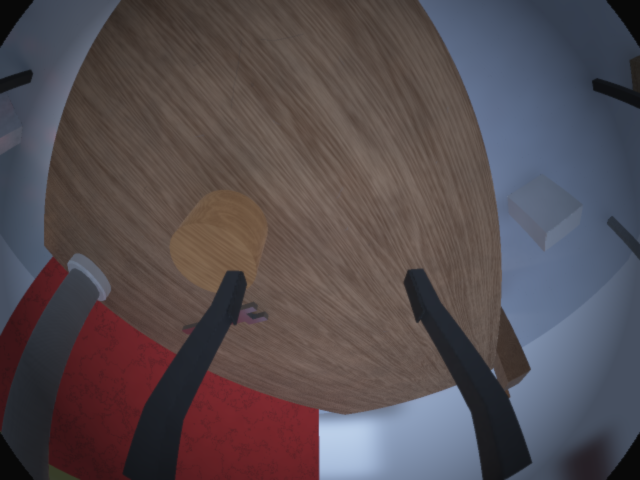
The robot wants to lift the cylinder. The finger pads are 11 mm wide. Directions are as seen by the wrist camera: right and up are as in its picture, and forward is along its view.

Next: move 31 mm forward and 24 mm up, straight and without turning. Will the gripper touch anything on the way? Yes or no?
Yes

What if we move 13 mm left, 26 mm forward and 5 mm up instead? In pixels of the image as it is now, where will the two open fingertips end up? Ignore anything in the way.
[238, 264] and [373, 263]
